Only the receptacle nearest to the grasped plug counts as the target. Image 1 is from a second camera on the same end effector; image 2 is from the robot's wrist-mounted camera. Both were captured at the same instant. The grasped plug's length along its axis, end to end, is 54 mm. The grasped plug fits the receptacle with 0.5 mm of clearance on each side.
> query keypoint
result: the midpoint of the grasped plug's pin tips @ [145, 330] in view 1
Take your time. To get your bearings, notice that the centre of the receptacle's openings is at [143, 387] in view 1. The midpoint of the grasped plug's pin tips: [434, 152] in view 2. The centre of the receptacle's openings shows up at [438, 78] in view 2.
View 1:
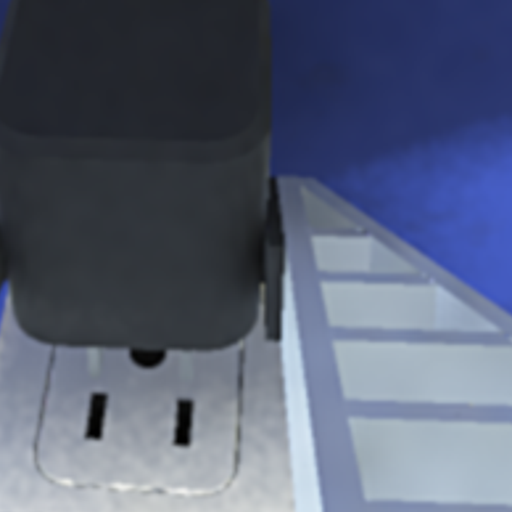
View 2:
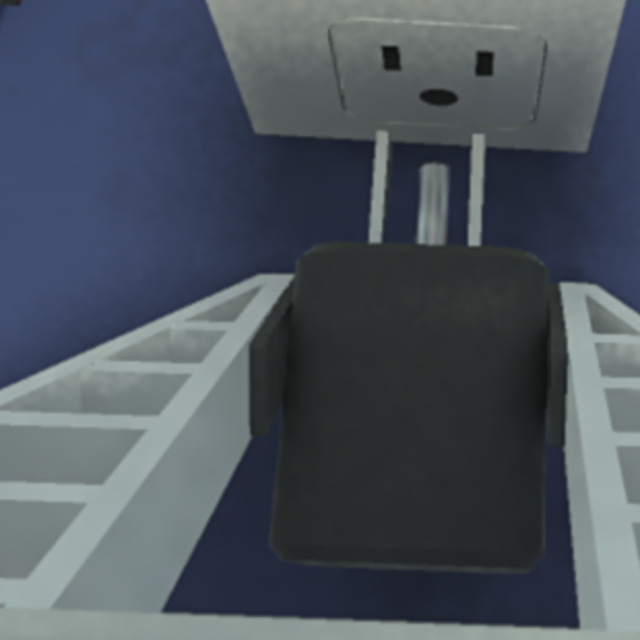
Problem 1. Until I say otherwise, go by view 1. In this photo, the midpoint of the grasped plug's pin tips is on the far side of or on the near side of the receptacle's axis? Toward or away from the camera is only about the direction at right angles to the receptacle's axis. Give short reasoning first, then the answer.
View 1: leading end at [145, 330], receptacle at [143, 387]
View 2: leading end at [434, 152], receptacle at [438, 78]
Let g be the gap along the axis, d the offset away from view 1's camera, and s the offset to the right in view 1
s ≈ 0.4 mm
In view 1 it looks 7.8 mm out along the axis: 0.49 g + 0.87 d = 7.8
In view 2 it looks 10.3 mm out along the axis: 0.89 g + 0.45 d + 0.08 s = 10.3
Solving: g = 9.8 mm, d = 3.5 mm
=> far side
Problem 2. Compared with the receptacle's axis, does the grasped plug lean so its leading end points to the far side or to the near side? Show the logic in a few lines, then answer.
Leading end at [145, 330]
50 mm back along its center line: [134, 73]
If it were straight, that would be at [139, 90]
The difference has a component of 17.1 px to the far side
At about 6.26 px/mm, that's 17.1 / 6.26 = 2.7 mm
Its tail end leans asin(2.7 / 50) = 3° that way, so its leading end points to the near side
=> near side
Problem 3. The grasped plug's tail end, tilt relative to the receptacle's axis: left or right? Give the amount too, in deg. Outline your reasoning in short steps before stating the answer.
Leading end at [145, 330]
50 mm back along its center line: [134, 73]
If it were straight, that would be at [139, 90]
The difference has a component of 4.6 px left
At about 8.66 px/mm, that's 4.6 / 8.66 = 0.5 mm
Its tail end leans asin(0.5 / 50) = 1° that way, so its leading end points right
=> 1 degree left
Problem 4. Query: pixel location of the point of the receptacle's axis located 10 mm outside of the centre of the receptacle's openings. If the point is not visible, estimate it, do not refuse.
[142, 350]
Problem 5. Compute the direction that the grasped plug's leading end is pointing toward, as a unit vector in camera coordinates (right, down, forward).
[-0.01, 0.76, 0.65]
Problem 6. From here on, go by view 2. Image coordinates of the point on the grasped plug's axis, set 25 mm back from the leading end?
[424, 330]
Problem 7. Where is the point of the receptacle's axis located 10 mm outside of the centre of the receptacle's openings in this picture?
[433, 143]
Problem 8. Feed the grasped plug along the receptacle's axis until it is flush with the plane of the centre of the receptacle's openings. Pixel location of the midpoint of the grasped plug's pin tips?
[438, 89]
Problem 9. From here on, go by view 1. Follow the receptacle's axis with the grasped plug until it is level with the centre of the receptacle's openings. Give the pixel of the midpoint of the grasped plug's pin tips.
[146, 366]
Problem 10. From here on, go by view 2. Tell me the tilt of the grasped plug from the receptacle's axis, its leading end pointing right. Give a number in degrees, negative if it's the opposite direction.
-1
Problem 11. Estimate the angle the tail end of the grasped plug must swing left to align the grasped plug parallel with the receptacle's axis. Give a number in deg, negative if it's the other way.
1
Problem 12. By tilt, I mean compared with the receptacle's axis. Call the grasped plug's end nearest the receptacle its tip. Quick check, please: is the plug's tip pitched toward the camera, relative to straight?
Yes
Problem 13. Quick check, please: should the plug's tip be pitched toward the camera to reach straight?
No
